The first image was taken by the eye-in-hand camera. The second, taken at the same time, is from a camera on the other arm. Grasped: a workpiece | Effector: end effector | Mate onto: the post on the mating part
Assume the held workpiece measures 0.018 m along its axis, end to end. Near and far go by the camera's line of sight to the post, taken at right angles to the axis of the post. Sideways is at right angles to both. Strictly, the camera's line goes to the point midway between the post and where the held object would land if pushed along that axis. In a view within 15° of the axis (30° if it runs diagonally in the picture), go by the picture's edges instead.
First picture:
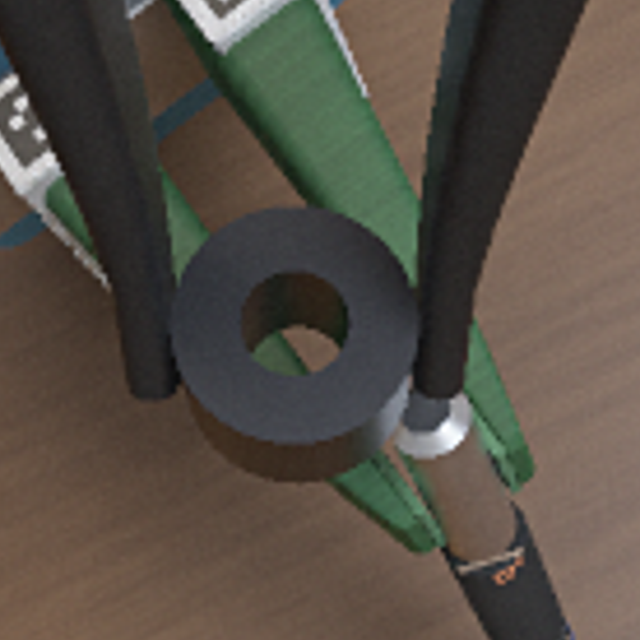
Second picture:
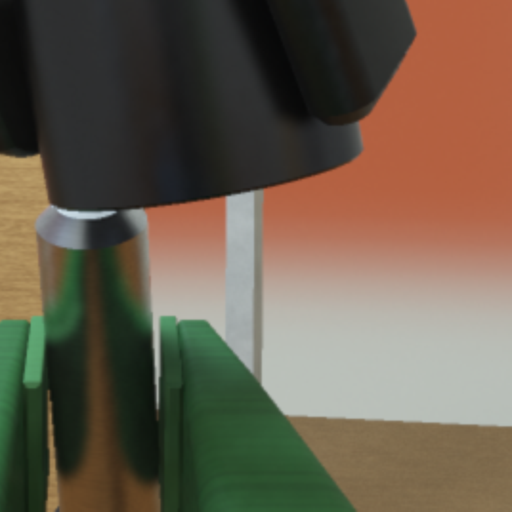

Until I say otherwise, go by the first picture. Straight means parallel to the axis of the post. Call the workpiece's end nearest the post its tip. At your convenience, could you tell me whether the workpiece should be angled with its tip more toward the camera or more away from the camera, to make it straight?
Toward
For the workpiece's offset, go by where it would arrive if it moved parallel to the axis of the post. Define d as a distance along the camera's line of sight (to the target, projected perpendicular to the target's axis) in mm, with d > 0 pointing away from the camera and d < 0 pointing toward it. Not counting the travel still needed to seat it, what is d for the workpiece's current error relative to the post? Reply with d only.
8.5
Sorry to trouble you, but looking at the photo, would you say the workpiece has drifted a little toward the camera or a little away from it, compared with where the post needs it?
away
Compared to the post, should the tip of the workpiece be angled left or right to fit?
Right.
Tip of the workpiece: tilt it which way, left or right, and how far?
9° to the right
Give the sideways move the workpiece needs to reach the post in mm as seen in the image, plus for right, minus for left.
+11.4 mm
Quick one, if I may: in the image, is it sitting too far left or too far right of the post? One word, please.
left
